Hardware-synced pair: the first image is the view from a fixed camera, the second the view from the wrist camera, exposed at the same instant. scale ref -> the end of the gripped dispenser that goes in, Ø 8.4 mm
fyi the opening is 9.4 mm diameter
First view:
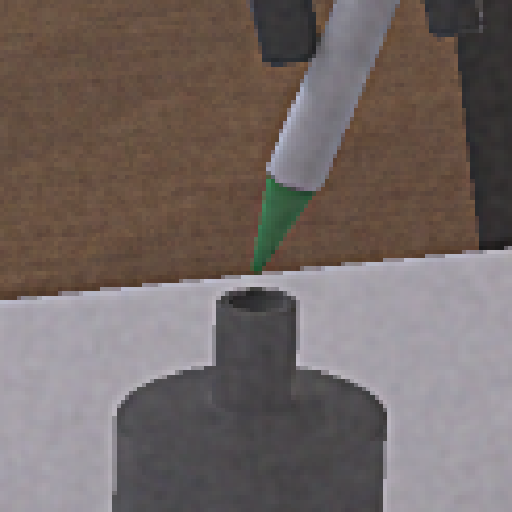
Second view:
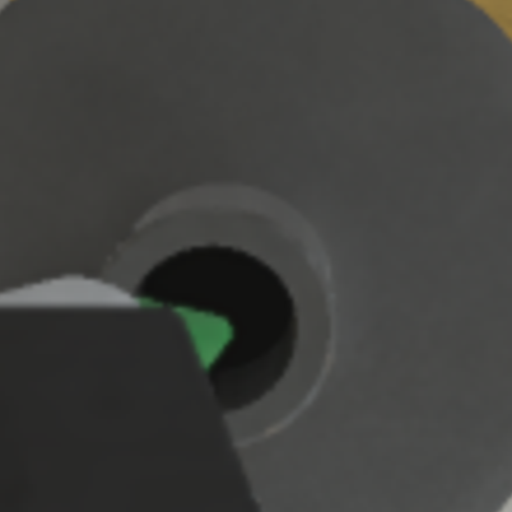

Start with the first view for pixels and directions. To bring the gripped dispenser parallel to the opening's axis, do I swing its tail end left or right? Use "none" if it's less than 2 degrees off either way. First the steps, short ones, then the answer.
Leading end at [255, 270]
30 mm back along its center line: [320, 115]
If it were straight, that would be at [262, 104]
The difference has a component of 58.3 px right
At about 6.2 px/mm, that's 58.3 / 6.2 = 9.4 mm
Its tail end leans asin(9.4 / 30) = 18° that way, so its leading end points left
Answer: left
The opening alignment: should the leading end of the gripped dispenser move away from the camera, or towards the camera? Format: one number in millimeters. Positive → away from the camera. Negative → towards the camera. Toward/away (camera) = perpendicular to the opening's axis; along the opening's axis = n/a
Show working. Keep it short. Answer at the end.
Leading end at [255, 270], opening at [257, 301]
Gap along the axis ≈ 5.9 mm
Pushed straight in, it lands at [254, 303]
Its miss has a component of 1.5 px towards the camera
Scale that way ≈ 2.17 px/mm
Offset = 1.5 / 2.17 = 0.7 mm
Answer: 0.7
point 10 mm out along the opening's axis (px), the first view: [259, 247]
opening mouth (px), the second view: [209, 330]
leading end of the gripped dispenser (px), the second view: [215, 331]
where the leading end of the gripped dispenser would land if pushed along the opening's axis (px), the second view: [218, 317]
